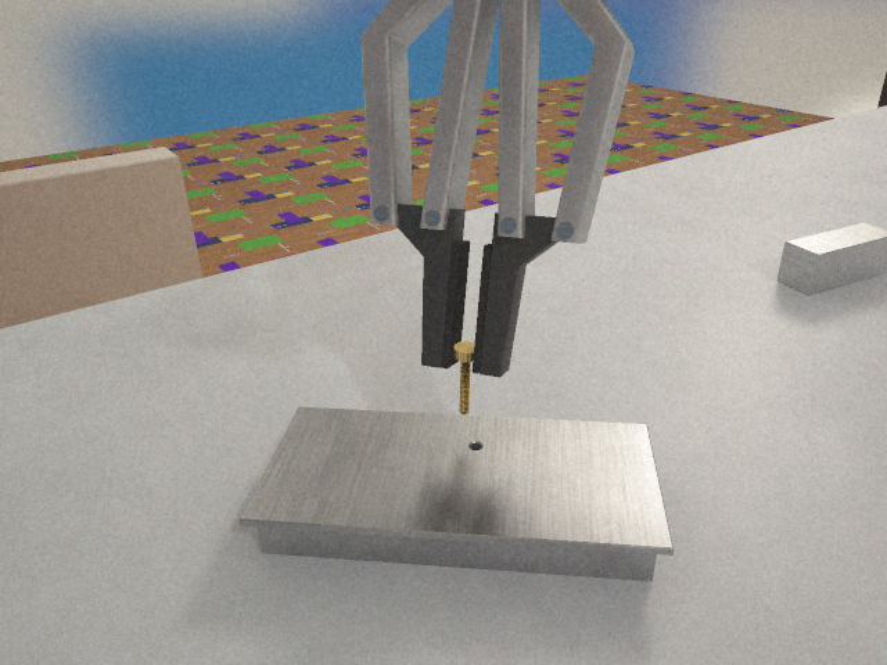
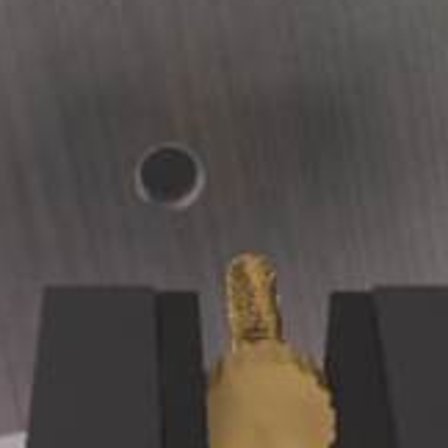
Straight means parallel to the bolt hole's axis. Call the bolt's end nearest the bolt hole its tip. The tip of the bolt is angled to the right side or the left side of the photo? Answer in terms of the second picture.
It is angled to the right side.
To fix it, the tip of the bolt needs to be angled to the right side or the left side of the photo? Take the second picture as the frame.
It needs to be angled to the left side.
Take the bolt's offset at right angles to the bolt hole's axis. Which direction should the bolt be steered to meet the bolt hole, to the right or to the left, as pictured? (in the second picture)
It should be steered to the left.
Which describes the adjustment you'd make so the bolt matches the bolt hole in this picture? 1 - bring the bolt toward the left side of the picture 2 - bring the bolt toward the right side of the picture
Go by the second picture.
1
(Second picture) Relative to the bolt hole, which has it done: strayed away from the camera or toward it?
away
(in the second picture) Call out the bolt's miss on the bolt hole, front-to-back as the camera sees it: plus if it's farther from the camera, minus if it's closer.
+4.4 mm
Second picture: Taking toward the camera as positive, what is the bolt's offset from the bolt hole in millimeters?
-4.4 mm
